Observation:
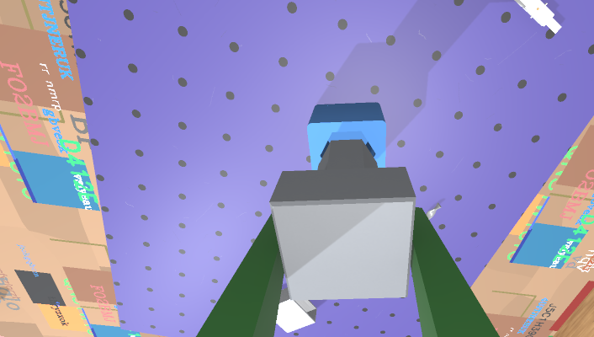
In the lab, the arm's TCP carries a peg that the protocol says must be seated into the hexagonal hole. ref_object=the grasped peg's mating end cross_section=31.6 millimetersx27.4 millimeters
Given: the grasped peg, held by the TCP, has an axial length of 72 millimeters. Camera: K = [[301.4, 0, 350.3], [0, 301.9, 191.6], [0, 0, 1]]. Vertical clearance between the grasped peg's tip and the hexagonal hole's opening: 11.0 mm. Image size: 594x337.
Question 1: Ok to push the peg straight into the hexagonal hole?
Yes. It's lined up and straight, so push it straight in.
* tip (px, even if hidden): x=347, y=163
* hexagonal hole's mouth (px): x=347, y=154
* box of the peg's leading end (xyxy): [321, 140, 373, 184]
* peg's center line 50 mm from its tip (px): x=346, y=218
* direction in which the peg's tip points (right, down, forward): [0.00, -0.52, 0.86]
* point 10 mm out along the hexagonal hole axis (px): x=347, y=162
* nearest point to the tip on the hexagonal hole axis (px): x=347, y=163
